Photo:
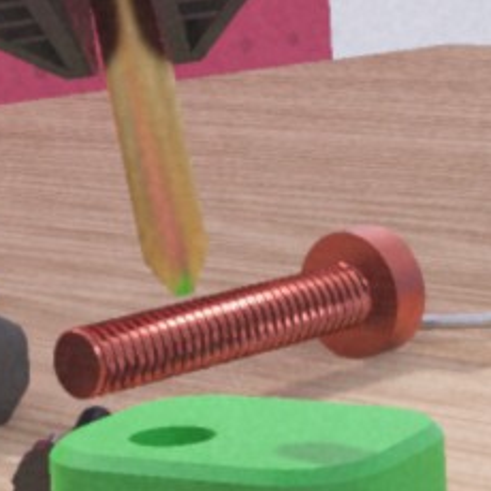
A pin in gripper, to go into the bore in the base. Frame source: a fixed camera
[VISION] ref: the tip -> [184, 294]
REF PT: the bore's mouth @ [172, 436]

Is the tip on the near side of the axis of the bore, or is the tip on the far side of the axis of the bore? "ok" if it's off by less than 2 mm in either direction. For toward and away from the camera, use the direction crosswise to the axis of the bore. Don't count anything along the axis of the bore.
far side
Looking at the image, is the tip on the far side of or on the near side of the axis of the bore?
far side
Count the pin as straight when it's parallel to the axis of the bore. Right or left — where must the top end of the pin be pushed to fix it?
It must be pushed to the right.
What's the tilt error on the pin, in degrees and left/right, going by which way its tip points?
8° right
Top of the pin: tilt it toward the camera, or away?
Toward
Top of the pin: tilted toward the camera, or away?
Away
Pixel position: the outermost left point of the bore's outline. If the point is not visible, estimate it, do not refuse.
[128, 439]
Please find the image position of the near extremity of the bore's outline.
[173, 446]
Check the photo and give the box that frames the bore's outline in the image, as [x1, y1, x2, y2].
[128, 425, 216, 446]
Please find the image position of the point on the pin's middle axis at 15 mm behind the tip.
[153, 144]
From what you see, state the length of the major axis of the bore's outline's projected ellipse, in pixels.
89 px
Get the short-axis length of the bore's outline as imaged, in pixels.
20 px
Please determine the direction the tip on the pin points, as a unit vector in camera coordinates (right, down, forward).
[0.20, 0.98, 0.06]
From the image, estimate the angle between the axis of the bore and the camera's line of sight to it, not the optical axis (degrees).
77°
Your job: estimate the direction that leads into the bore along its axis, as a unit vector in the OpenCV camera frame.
[0.05, 0.99, 0.13]
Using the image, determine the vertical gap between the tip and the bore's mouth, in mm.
13 mm
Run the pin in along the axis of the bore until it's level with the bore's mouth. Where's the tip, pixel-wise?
[192, 428]
